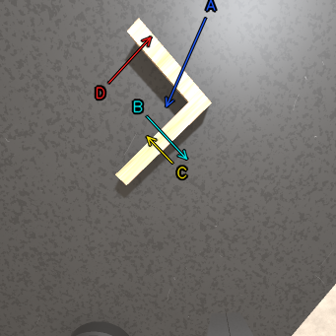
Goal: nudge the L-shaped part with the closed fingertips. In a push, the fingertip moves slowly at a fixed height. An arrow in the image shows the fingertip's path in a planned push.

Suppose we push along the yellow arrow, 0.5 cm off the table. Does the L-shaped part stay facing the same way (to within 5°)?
No.
